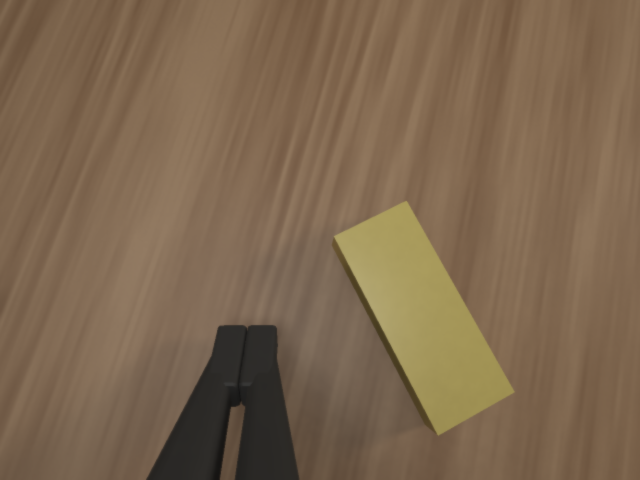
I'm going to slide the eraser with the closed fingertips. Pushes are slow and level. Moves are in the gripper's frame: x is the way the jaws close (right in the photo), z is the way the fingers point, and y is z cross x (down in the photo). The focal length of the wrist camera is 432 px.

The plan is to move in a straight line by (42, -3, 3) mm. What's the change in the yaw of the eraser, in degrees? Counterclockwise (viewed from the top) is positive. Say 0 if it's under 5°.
0
